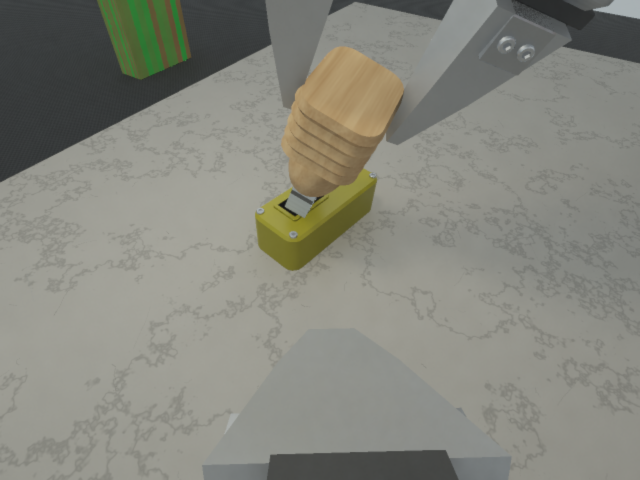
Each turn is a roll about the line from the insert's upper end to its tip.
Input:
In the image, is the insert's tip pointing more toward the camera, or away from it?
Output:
away

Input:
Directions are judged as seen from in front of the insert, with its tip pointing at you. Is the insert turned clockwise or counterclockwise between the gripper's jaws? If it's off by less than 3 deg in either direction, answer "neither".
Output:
counterclockwise
